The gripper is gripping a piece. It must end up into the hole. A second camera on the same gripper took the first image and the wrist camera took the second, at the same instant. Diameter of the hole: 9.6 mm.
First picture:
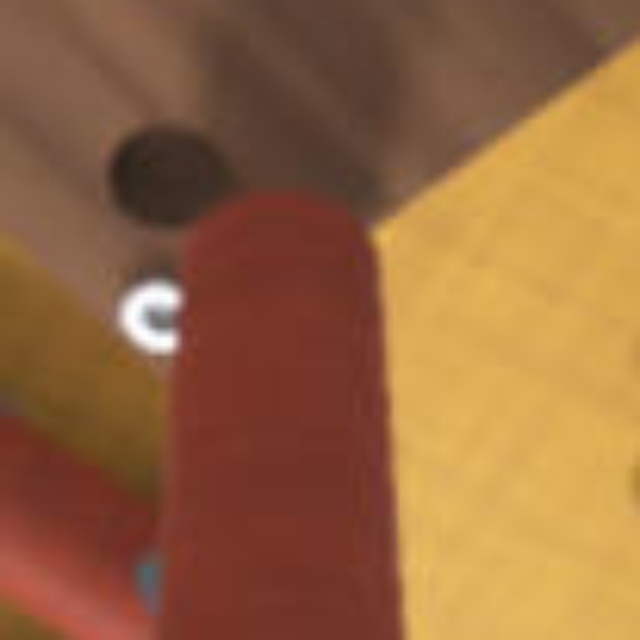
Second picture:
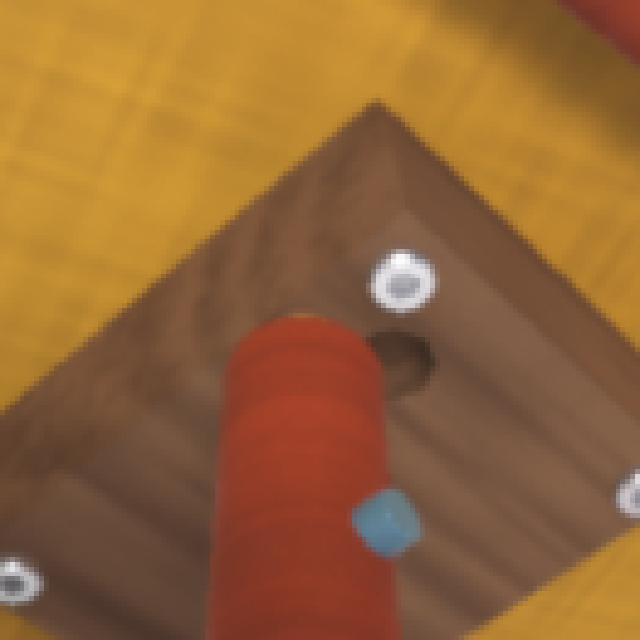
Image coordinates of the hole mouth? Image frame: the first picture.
(167, 179)
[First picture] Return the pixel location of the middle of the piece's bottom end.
(279, 230)
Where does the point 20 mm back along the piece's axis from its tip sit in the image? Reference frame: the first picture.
(279, 392)
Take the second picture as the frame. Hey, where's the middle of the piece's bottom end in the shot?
(303, 348)
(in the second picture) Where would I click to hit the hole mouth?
(389, 369)
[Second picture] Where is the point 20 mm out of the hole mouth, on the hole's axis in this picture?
(417, 502)
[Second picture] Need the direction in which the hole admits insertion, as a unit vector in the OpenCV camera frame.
[-0.09, -0.61, 0.79]
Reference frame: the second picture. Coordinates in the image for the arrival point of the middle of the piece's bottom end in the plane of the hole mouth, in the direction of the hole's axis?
(302, 344)
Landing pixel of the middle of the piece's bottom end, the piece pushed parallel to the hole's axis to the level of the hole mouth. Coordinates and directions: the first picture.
(280, 226)
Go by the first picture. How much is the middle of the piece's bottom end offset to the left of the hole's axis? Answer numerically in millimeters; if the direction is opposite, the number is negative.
-9.7
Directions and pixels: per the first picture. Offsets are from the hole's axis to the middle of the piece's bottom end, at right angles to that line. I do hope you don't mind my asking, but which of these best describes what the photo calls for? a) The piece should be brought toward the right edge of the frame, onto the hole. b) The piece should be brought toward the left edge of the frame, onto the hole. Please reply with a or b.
b
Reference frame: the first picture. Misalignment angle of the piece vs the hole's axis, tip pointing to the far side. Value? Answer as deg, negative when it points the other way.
-2.1
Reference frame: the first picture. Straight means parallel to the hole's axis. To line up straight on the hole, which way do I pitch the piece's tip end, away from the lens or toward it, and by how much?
Away from the lens, 2.1°
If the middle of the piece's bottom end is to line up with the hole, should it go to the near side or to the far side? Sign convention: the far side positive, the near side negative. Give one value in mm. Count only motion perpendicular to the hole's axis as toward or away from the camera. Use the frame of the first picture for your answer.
-2.1
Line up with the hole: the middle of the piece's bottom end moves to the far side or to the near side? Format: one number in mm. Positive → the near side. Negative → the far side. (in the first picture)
2.1
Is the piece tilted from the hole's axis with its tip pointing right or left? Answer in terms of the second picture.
Right
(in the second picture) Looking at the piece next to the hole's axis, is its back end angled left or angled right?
Left
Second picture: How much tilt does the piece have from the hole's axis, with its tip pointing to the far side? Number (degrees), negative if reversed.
4.0
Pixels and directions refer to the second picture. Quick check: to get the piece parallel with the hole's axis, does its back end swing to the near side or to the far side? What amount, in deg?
4.0° to the far side
